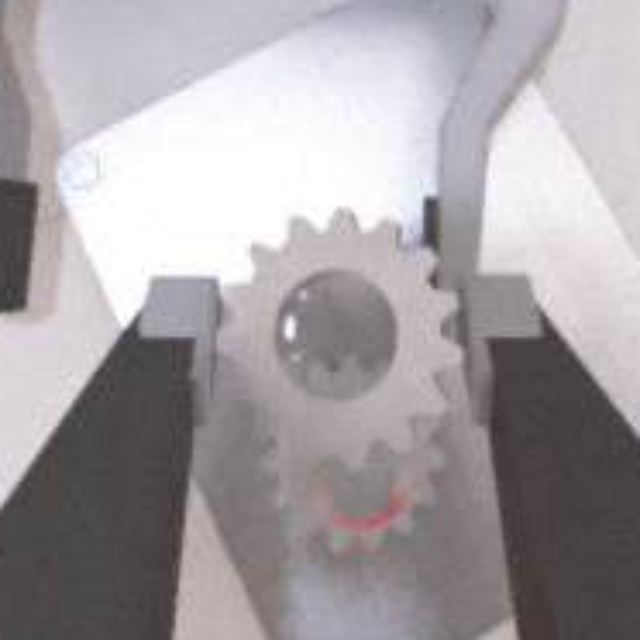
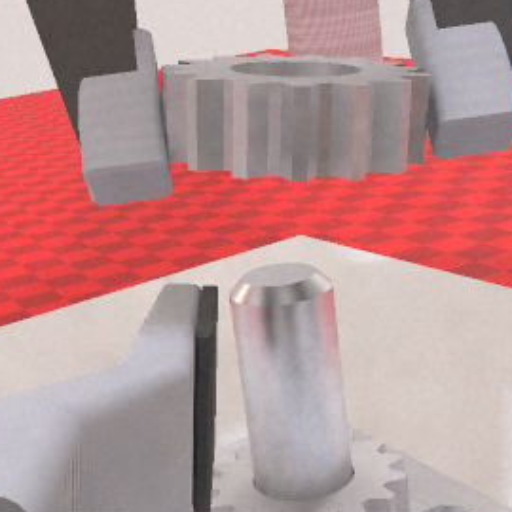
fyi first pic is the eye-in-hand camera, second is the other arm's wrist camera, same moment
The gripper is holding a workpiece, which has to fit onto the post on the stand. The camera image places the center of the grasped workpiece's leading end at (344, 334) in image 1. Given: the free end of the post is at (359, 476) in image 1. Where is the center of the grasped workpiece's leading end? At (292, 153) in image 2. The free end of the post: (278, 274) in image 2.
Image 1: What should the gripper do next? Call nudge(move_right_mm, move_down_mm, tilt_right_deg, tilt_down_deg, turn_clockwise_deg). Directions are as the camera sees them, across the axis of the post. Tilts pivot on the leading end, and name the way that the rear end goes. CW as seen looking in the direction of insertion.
nudge(2.2, 17.6, 8, 1, 0)
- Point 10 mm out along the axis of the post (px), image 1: (362, 486)
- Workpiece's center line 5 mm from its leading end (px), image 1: (339, 334)
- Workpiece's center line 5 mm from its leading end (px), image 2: (294, 106)
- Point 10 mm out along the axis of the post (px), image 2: (269, 198)
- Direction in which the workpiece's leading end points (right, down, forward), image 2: [-0.01, 0.94, 0.34]
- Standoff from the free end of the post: 18.6 mm
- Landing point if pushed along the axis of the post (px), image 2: (311, 316)
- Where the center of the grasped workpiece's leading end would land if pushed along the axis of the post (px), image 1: (341, 332)
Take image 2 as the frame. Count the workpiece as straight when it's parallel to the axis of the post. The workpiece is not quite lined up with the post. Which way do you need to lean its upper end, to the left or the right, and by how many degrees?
To the left, 8°
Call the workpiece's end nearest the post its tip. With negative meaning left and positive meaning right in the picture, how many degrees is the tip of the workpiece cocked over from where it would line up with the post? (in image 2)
-8°
